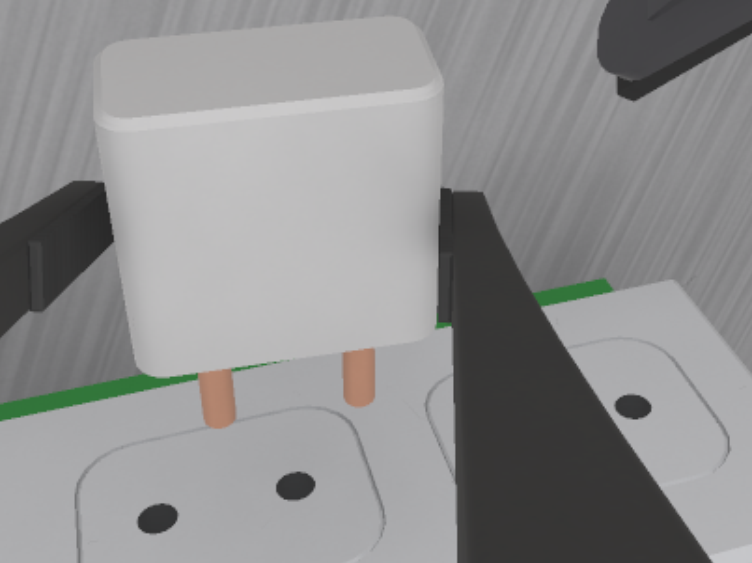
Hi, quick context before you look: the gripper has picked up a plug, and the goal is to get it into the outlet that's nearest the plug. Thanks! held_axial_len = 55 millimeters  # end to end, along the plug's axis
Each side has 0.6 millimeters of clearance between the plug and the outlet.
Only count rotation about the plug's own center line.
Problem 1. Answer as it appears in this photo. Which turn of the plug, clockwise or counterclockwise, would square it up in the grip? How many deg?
clockwise, 14°

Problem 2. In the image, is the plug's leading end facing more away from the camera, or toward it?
away
